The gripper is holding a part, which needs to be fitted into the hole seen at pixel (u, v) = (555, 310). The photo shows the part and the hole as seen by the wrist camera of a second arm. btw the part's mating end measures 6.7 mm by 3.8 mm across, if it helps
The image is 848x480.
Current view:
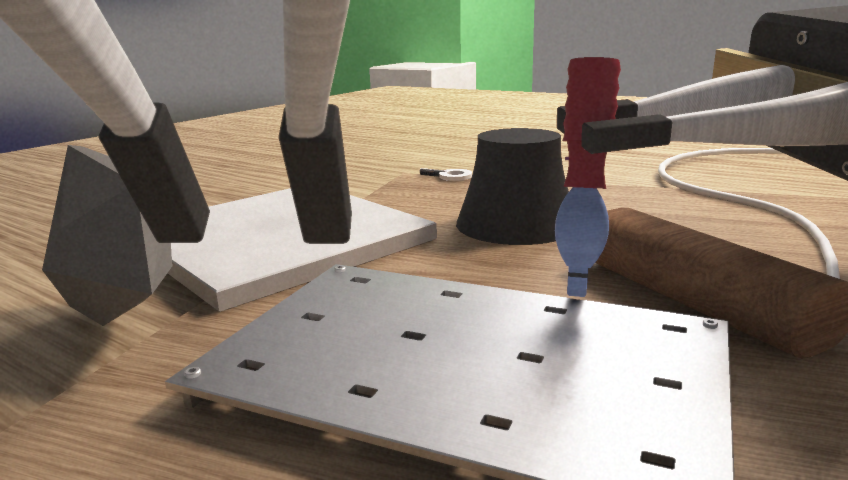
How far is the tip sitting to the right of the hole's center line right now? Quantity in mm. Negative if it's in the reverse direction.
7
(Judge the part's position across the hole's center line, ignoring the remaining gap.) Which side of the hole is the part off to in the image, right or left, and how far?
Right, 7 mm
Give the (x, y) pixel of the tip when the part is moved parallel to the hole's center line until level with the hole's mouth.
[576, 298]
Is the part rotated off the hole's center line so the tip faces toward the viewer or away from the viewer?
Toward
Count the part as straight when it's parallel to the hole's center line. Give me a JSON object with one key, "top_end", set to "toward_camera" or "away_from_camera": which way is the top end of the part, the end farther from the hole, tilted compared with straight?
{"top_end": "away_from_camera"}
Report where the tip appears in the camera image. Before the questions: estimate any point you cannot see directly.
[576, 295]
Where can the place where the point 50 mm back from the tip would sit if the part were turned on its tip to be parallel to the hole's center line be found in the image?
[584, 156]
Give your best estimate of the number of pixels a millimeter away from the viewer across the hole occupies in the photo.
1.3
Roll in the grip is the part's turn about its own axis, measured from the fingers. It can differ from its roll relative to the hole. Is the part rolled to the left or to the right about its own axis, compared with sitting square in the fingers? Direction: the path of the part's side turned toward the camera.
Left
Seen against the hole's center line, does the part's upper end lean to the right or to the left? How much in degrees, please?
Right, 1°
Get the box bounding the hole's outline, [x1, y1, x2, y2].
[542, 305, 567, 314]
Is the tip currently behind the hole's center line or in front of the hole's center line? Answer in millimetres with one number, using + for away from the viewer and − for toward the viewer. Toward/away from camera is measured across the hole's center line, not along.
11
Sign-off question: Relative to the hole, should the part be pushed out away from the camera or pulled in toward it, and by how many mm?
In toward the camera, 11 mm
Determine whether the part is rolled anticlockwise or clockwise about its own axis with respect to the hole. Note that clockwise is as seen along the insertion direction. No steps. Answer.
Anticlockwise
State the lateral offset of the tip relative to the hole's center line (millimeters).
13 mm
